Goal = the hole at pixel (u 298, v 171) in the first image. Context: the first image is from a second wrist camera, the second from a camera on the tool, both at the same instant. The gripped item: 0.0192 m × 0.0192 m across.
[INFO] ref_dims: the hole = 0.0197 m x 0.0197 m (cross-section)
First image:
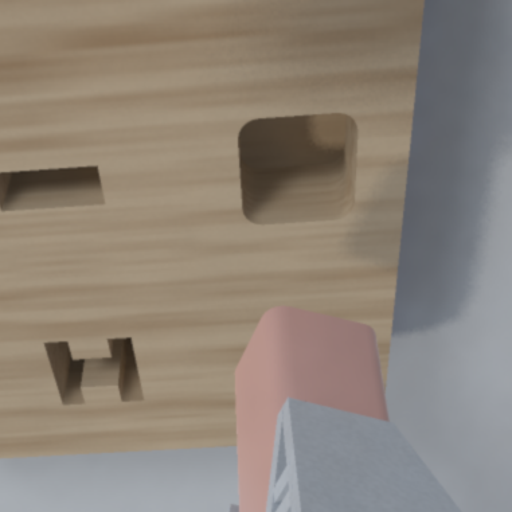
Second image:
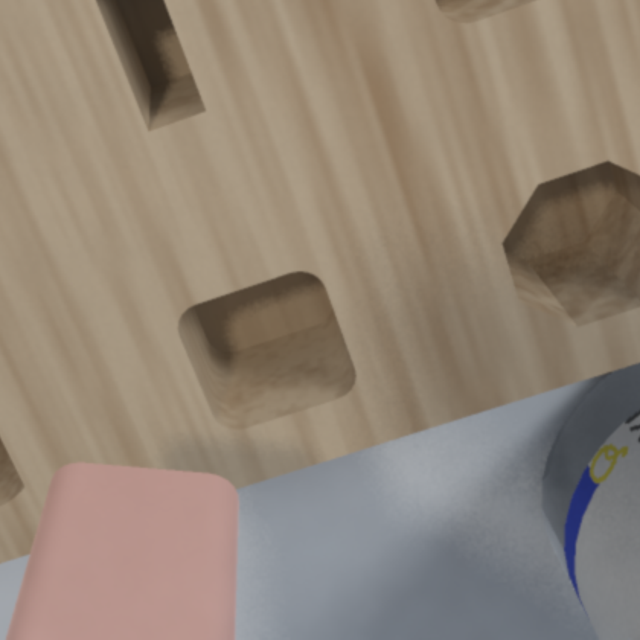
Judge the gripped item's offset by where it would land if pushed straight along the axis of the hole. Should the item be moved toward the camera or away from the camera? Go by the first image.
toward the camera
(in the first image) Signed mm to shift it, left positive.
-2.2 mm
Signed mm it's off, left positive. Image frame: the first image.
2.2 mm
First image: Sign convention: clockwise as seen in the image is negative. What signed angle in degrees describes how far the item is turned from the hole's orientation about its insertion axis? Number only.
-22
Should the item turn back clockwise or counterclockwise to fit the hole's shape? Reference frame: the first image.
counterclockwise
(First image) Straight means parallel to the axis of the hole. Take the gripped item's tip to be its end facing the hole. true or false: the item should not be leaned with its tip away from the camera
false
